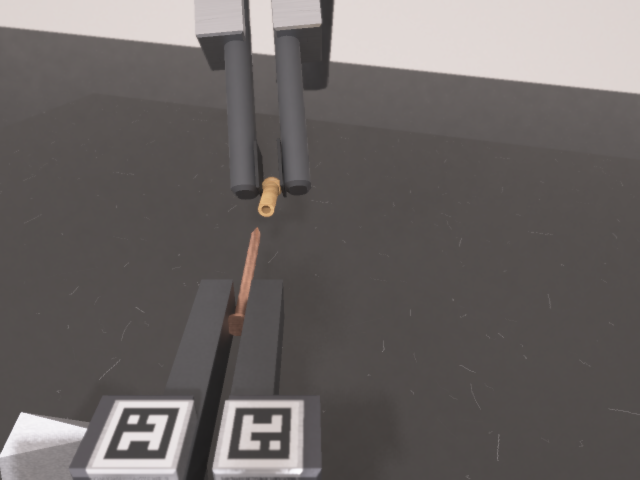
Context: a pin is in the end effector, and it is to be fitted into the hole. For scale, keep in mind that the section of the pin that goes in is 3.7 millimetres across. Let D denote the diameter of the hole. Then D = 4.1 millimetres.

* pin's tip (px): (257,227)
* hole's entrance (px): (266,209)
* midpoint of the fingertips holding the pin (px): (244,295)
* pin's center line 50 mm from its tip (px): (242,306)
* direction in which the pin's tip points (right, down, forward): [0.00, -0.51, 0.86]
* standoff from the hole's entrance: 10 mm
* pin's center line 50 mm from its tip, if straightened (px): (235,304)
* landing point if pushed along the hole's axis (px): (260,216)
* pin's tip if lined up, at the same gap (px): (262,221)
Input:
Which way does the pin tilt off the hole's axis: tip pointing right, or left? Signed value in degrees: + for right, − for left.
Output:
-3
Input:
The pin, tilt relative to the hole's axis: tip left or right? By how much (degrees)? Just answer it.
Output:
left, 3°
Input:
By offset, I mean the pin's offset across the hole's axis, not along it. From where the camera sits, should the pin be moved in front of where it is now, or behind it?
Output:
in front
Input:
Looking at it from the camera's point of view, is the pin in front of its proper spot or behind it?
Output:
behind
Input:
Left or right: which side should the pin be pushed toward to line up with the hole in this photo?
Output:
right
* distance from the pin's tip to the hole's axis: 4 mm
